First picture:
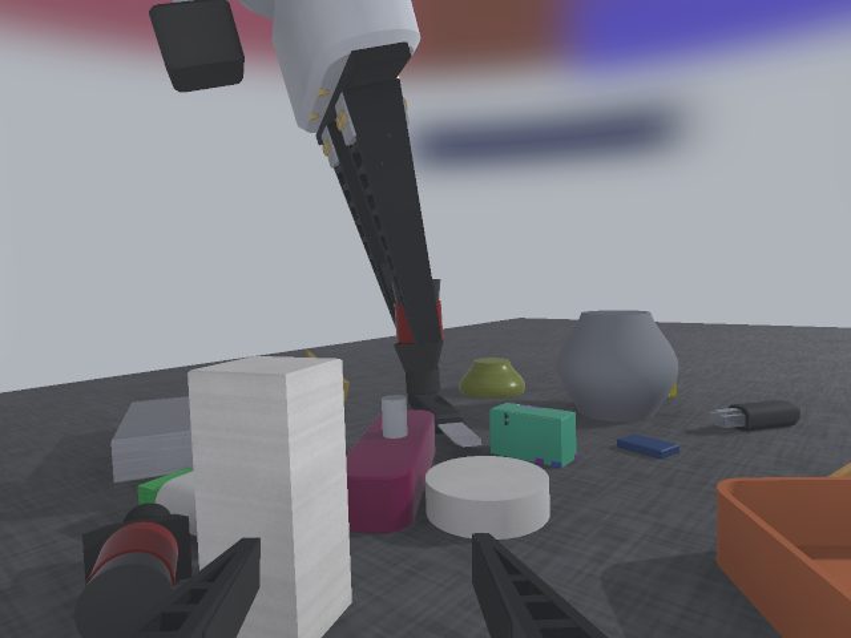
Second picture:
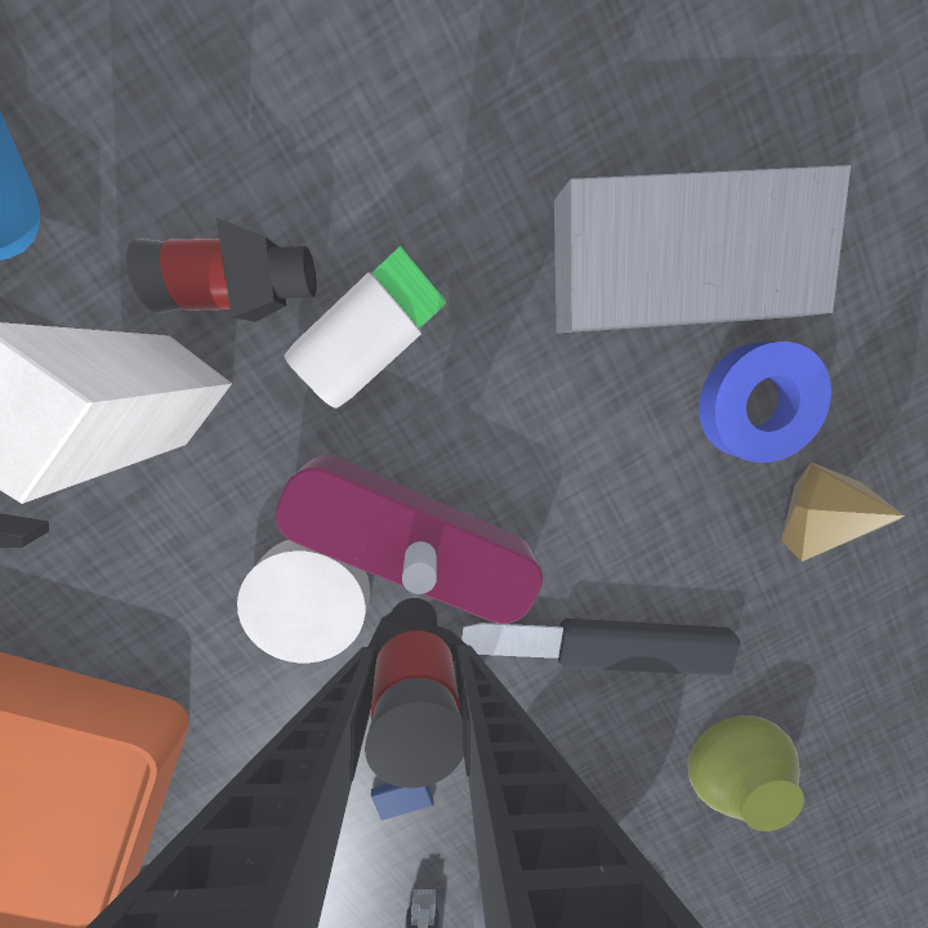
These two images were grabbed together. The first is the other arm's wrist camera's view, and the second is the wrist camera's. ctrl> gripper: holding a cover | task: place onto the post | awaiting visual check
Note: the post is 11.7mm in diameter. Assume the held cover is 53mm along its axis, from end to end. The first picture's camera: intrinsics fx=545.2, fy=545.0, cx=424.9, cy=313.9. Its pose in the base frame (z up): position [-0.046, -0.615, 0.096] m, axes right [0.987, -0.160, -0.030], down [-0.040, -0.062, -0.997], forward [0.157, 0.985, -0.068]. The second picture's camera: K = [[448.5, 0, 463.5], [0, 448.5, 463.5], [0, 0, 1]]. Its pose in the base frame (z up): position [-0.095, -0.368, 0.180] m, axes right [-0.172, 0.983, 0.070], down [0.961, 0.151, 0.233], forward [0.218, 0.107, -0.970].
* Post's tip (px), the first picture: (393, 397)
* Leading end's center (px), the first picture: (423, 391)
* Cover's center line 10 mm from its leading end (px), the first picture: (422, 370)
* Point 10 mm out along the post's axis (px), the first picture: (393, 376)
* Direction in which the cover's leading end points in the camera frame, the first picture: [0.06, 1.00, 0.02]
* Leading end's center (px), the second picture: (413, 618)
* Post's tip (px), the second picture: (419, 578)
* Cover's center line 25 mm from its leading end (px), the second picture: (414, 666)
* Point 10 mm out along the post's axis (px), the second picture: (418, 593)
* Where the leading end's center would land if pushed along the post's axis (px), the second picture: (413, 615)
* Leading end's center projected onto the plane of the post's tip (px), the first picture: (423, 395)
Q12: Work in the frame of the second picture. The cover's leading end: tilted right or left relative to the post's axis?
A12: Left
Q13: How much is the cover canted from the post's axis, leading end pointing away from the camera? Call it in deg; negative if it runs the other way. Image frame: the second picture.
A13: 1.3
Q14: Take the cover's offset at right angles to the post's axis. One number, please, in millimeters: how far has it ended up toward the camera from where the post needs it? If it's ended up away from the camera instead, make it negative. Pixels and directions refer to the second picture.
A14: -14 mm
